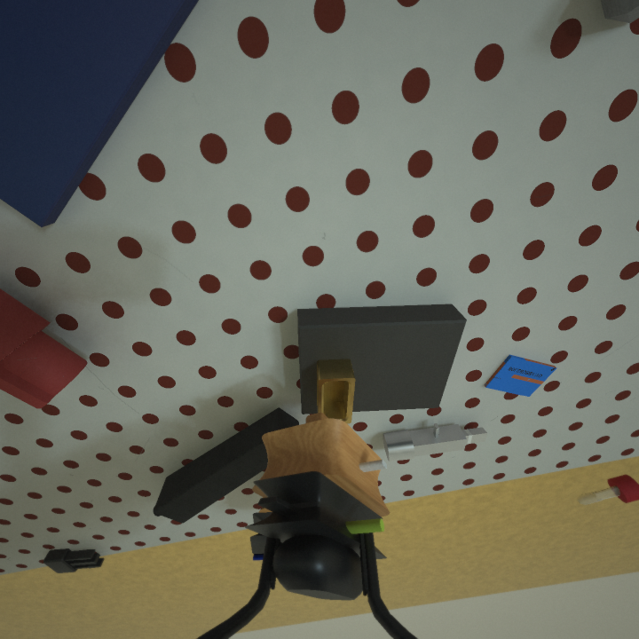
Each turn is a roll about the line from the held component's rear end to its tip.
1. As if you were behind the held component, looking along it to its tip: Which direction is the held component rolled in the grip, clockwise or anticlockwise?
anticlockwise
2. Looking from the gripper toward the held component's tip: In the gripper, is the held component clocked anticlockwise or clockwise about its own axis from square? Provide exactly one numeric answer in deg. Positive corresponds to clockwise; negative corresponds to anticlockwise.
-30
